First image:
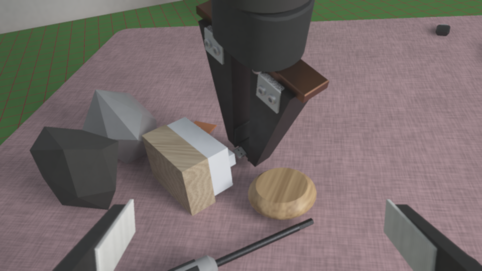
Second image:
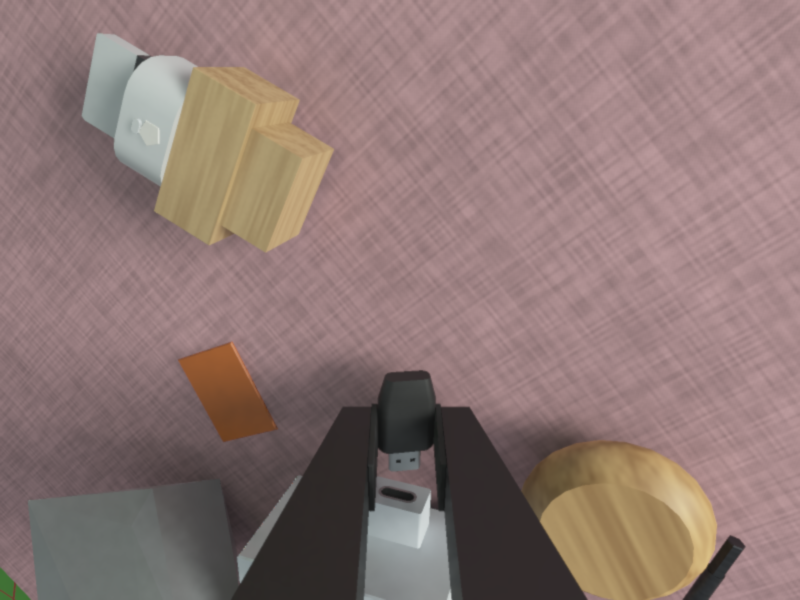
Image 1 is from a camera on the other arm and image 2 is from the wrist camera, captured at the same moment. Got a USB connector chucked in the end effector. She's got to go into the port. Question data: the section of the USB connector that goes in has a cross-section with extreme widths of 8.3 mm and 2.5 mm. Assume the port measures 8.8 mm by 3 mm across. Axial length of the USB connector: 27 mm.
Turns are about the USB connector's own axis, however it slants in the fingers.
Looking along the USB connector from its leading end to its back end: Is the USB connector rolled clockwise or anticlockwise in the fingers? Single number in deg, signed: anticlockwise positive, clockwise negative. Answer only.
-10

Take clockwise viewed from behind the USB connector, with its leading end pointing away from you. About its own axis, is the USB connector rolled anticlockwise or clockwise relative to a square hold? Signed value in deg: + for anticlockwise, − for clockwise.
10

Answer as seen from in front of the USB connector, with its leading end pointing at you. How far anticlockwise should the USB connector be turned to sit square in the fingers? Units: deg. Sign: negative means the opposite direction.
10
